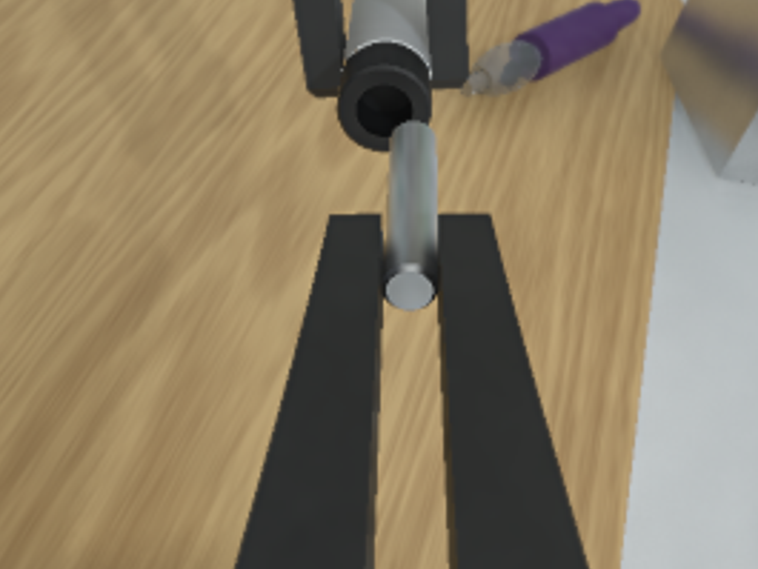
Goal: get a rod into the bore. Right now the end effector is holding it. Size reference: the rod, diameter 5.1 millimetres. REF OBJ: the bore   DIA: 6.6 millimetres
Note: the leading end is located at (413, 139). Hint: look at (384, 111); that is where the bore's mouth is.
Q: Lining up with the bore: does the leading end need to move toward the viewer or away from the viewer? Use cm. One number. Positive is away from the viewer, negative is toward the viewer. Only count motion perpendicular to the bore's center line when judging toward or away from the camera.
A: 0.0
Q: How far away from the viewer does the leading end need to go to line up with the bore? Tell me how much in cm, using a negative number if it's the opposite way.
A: 0.0
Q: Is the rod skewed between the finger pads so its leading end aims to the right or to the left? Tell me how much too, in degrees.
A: 1° right
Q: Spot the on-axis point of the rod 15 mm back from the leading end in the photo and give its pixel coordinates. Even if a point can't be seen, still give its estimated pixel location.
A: (411, 210)
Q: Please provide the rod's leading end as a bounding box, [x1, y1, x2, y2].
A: [395, 123, 432, 156]
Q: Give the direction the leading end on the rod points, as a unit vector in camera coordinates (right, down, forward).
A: [0.01, -0.51, 0.86]
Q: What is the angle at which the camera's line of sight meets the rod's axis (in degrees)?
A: 27
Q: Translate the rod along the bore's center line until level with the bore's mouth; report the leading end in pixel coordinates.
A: (413, 112)
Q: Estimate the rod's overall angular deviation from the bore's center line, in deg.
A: 2
